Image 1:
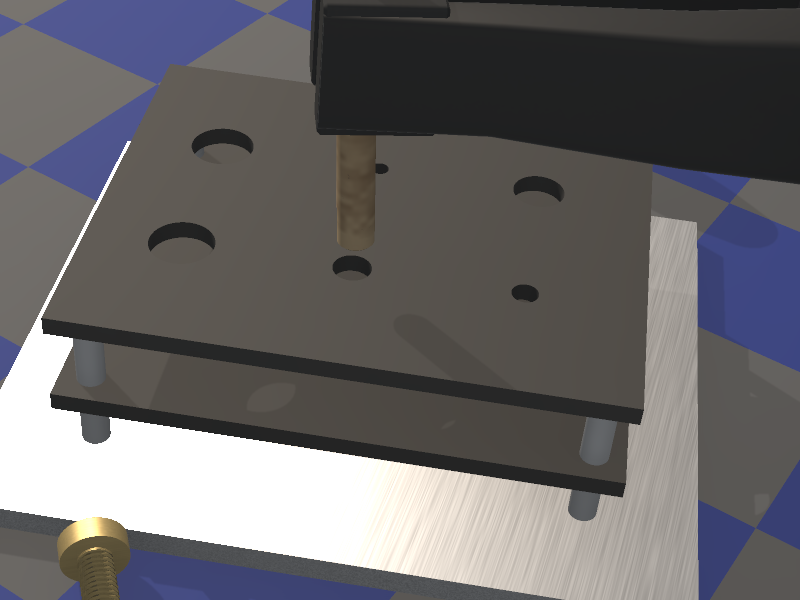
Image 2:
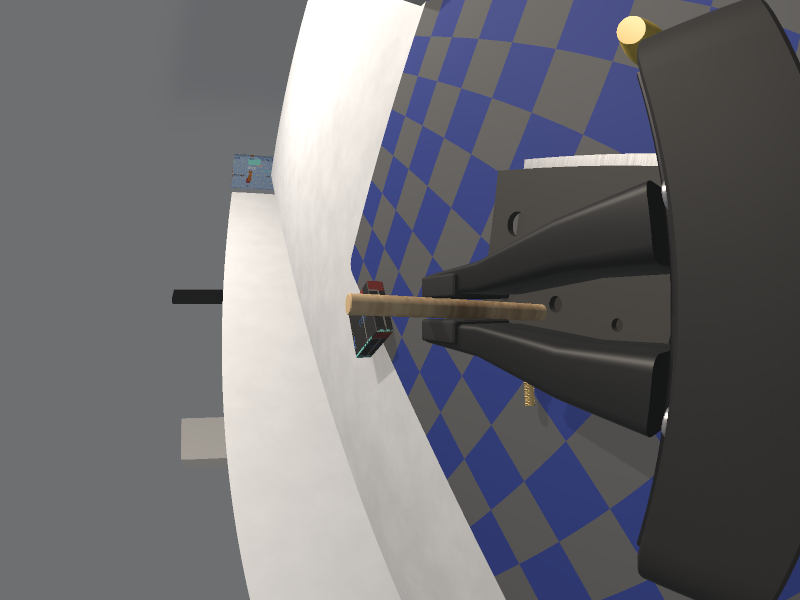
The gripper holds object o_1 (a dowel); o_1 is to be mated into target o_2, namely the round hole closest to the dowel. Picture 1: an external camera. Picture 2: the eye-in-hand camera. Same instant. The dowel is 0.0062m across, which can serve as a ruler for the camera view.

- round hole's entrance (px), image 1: [352, 267]
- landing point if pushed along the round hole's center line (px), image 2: [555, 312]
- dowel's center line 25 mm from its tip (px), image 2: [491, 310]
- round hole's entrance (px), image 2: [555, 304]
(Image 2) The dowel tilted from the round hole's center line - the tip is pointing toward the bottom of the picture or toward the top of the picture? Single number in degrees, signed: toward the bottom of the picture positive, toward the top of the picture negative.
2
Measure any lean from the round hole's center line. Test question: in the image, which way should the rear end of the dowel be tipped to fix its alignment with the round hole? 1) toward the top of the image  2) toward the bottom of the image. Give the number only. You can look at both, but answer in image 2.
2
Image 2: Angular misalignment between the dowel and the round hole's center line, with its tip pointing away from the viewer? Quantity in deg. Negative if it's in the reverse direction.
-2
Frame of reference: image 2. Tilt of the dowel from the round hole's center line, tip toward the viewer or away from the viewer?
toward
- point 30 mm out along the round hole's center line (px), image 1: [361, 121]
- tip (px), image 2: [541, 312]
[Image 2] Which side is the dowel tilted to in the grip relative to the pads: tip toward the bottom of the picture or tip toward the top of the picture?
down
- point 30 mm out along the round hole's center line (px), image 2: [500, 303]
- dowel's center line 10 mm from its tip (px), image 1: [355, 190]
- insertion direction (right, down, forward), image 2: [0.90, 0.00, 0.44]
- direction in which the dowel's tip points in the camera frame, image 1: [-0.02, 0.78, 0.62]
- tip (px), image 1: [355, 240]
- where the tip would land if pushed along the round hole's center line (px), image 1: [353, 279]
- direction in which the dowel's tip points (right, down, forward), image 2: [0.92, 0.04, 0.40]
